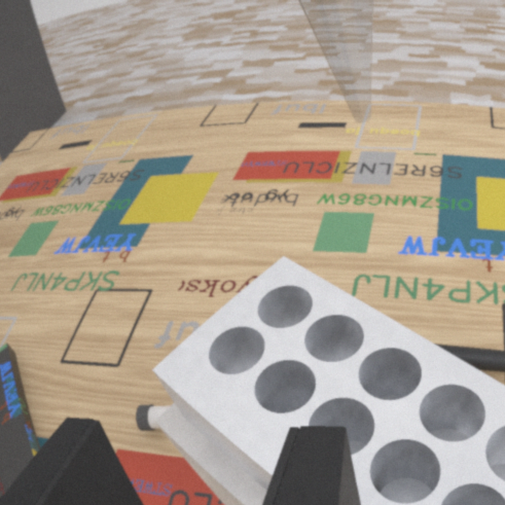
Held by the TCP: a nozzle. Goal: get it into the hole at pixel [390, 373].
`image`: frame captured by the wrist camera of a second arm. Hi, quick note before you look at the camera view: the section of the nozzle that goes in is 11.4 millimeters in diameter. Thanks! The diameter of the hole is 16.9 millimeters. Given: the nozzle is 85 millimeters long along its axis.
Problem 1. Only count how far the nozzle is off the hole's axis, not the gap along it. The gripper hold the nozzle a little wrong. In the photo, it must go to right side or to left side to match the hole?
Right side
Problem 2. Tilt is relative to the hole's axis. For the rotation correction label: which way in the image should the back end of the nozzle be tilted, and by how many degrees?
Right, 8.5°
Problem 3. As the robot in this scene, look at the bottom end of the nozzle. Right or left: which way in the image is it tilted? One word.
right
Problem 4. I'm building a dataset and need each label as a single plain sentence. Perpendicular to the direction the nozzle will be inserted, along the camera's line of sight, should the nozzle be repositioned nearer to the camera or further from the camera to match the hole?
It should be repositioned further from the camera.
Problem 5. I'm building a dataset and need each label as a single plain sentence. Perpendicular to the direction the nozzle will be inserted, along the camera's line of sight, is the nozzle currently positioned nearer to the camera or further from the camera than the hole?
It is positioned nearer to the camera.
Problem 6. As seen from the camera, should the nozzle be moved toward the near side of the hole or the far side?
far
